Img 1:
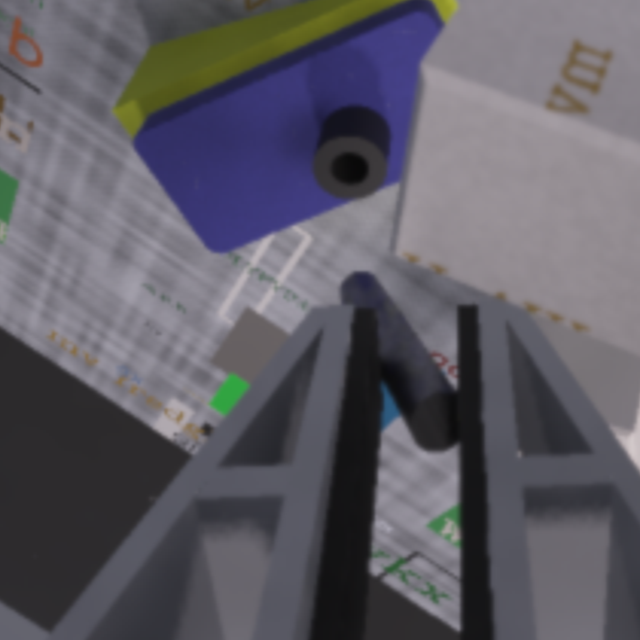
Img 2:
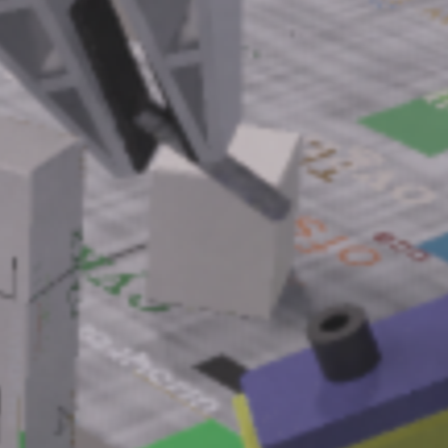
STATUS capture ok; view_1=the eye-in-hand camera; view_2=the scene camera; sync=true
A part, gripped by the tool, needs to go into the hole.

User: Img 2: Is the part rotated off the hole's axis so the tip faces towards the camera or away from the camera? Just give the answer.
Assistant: away

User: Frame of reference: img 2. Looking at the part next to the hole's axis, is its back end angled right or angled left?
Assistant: left

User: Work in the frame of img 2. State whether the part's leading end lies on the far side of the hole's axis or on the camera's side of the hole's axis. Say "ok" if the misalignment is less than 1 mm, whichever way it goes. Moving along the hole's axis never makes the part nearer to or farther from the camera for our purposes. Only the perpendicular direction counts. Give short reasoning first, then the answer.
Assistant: Img 2: tip at (279, 209), hole at (335, 322)
Img 1: tip at (359, 291), hole at (349, 168)
Let g be the gap along the axis, d the offset away from img 2's camera, and s the offset to the right in img 2
s ≈ -1.6 mm
In img 2 it looks 20.7 mm out along the axis: 0.86 g + 0.51 d = 20.7
In img 1 it looks 3.8 mm across the axis (right is positive): 0.61 d - 0.79 s = 3.8
Solving: g = 21.6 mm, d = 4.2 mm
=> far side
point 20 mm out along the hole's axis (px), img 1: (332, 262)
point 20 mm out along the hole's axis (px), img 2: (296, 224)
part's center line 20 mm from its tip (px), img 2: (199, 150)
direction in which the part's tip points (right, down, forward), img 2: [0.67, 0.43, 0.60]
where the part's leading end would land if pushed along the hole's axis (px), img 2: (321, 314)
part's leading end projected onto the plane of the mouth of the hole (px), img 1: (374, 186)
